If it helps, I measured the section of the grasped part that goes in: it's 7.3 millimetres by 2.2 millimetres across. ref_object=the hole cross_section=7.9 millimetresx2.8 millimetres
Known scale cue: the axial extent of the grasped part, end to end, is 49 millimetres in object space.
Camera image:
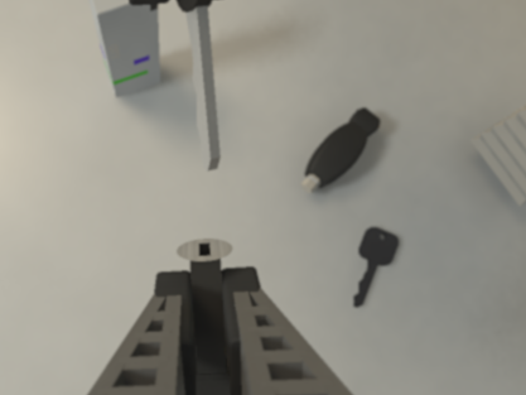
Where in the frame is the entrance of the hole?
(204, 249)

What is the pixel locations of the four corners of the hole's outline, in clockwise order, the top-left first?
(198, 243), (209, 242), (211, 255), (198, 256)

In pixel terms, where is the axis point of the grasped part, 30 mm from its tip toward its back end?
(196, 13)

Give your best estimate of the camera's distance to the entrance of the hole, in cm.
11.4 cm

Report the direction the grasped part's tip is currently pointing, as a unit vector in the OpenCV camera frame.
[0.12, 0.91, 0.40]

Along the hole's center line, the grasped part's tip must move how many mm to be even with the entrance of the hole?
20 mm

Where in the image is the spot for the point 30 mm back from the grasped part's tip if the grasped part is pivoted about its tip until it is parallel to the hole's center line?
(202, 12)

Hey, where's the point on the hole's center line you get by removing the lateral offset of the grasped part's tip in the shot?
(199, 166)

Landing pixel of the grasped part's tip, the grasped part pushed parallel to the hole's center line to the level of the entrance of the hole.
(215, 254)

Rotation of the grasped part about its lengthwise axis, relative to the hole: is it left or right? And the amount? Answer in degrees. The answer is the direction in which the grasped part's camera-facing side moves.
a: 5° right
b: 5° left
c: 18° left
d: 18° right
d

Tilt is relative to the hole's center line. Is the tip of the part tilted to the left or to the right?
The tip is tilted to the right.

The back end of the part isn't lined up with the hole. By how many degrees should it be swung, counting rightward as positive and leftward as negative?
+2°

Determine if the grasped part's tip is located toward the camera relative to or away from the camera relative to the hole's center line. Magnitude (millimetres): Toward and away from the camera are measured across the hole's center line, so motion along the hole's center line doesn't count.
Toward, 3 mm

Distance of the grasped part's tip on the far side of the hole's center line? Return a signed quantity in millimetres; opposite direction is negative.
-3
